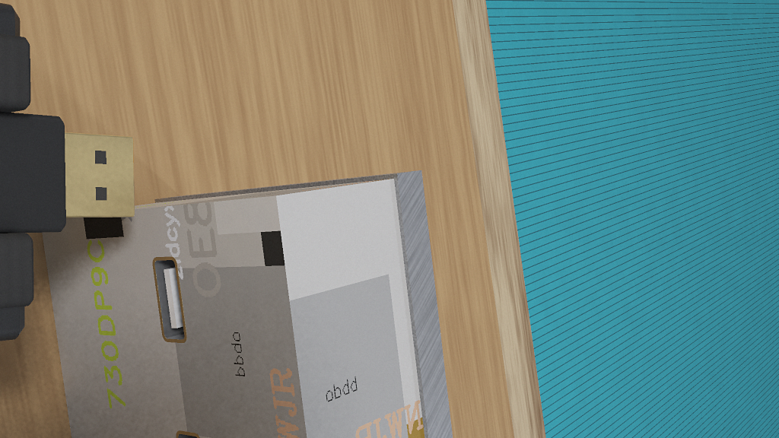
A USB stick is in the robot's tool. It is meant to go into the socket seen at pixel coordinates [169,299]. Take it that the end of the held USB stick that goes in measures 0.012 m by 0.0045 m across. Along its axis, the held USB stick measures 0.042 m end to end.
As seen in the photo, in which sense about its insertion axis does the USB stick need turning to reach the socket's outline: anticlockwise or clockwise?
anticlockwise

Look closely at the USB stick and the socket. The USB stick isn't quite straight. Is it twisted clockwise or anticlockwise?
clockwise

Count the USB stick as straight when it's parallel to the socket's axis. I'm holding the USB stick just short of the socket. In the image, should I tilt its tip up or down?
Up

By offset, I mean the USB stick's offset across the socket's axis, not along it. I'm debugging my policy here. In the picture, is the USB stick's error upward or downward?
Upward

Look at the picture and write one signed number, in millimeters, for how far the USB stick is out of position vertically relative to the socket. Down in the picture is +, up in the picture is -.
-19.9 mm

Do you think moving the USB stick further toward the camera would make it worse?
Yes

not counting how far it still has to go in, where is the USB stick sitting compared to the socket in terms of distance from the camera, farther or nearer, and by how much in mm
nearer, 4.1 mm

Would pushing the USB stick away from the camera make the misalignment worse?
No
